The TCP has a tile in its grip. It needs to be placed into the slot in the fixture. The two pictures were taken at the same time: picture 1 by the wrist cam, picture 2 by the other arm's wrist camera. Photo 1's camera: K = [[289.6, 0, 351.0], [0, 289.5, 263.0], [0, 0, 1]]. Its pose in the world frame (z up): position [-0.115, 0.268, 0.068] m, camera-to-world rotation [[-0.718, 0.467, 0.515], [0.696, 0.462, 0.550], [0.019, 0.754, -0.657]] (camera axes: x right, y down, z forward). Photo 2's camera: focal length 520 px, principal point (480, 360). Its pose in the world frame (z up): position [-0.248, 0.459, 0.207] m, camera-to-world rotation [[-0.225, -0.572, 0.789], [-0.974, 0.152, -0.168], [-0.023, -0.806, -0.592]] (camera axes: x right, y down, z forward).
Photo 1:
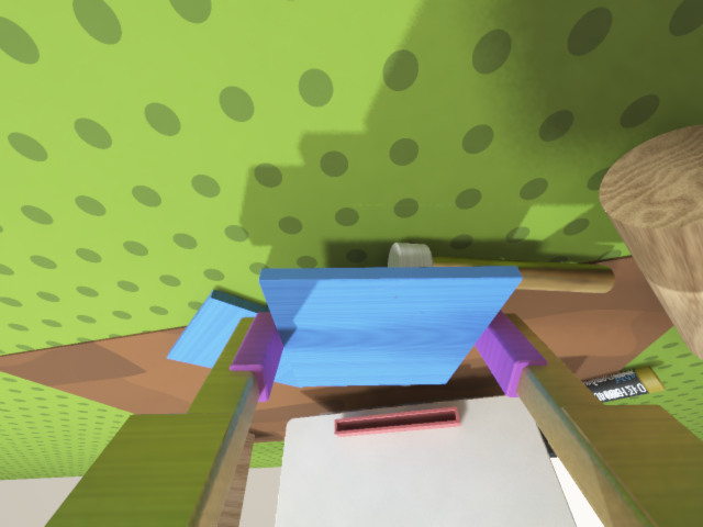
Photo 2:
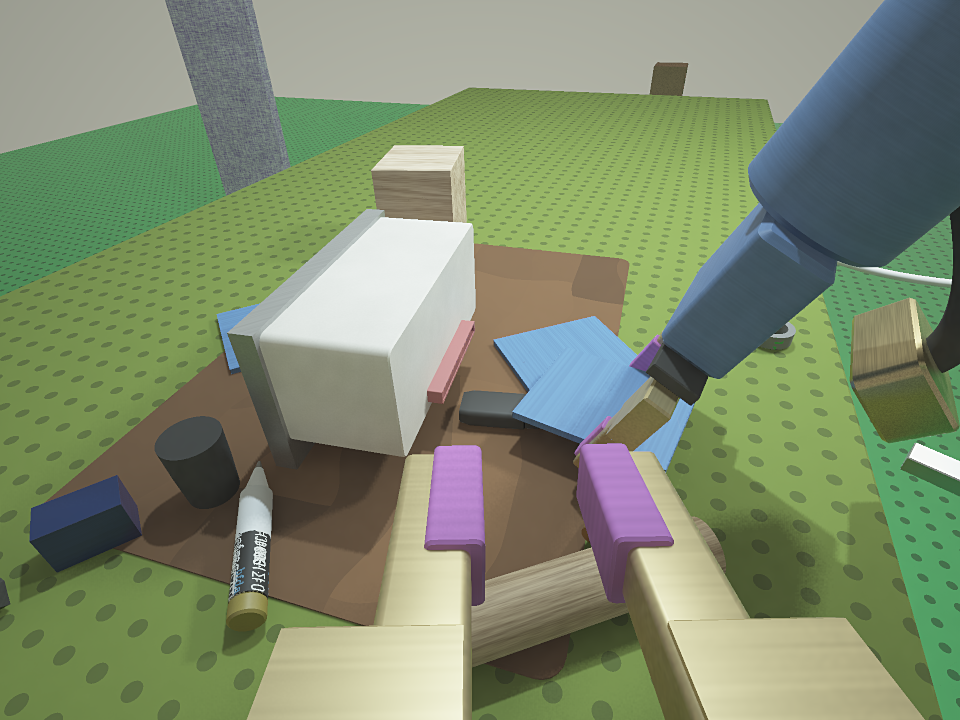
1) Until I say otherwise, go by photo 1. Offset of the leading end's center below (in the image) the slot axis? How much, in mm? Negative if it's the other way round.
-7.3

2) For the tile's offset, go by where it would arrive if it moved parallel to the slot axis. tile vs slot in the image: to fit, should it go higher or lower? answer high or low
low
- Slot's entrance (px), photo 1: (393, 421)
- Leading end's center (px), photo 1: (372, 380)
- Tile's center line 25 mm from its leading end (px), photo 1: (376, 359)
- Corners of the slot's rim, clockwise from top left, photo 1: (336, 422), (454, 410), (456, 419), (336, 431)
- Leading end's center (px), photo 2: (540, 379)
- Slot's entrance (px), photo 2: (460, 359)
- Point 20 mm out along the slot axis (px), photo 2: (493, 363)
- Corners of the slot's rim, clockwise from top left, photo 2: (474, 324), (474, 330), (443, 400), (442, 393)
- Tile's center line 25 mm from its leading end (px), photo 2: (581, 393)
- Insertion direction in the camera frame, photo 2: [-0.97, -0.12, 0.20]
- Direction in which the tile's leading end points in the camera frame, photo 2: [-0.85, -0.29, 0.43]
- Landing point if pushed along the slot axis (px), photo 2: (460, 369)
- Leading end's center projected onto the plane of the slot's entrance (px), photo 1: (392, 407)

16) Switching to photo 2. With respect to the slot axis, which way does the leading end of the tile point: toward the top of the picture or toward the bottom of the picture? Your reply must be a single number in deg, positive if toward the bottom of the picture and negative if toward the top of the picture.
-11
